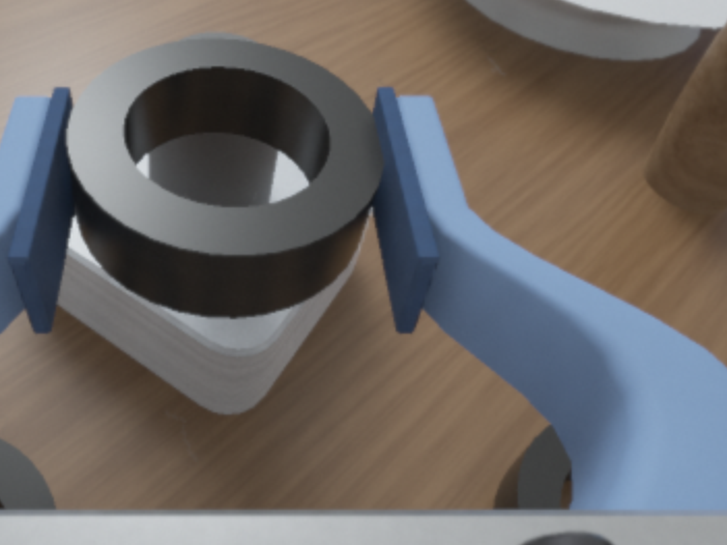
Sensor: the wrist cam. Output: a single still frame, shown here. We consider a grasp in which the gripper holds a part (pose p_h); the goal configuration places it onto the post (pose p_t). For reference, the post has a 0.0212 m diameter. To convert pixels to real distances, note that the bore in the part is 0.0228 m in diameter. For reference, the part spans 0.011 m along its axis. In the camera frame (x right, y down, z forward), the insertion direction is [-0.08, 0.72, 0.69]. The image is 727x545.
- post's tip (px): (221, 65)
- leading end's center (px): (220, 196)
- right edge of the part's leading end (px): (362, 210)
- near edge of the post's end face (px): (217, 102)
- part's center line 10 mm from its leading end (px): (226, 135)
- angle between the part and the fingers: 90°
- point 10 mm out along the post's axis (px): (226, 7)
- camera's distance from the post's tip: 10.5 cm
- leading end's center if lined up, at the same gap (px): (221, 64)
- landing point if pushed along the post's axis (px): (220, 197)
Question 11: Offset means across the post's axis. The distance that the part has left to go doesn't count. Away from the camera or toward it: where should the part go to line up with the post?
Away from it
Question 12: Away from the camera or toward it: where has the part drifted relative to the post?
Toward it
